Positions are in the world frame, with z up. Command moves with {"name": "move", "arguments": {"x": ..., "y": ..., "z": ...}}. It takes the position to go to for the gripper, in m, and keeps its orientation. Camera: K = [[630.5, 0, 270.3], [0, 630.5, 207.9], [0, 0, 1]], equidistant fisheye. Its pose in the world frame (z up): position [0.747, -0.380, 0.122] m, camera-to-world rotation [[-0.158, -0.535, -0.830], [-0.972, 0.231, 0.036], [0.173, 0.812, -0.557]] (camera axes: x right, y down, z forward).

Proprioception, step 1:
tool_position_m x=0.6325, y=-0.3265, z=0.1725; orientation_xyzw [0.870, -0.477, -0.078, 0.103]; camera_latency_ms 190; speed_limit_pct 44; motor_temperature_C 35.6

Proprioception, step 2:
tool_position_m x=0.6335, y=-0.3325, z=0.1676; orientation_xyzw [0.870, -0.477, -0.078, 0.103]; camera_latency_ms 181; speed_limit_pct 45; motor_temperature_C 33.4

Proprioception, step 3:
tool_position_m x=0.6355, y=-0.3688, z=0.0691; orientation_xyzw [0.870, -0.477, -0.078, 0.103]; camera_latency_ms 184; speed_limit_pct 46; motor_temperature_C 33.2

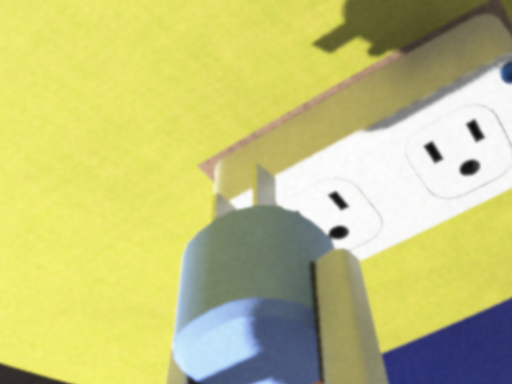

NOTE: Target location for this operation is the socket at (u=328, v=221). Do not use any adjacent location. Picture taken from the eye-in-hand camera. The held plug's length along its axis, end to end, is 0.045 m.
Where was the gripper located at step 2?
x=0.6335, y=-0.3325, z=0.1676

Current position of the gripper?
x=0.6355, y=-0.3688, z=0.0691

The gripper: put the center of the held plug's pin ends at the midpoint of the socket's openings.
{"name": "move", "arguments": {"x": 0.6016, "y": -0.3849, "z": 0.0589}}
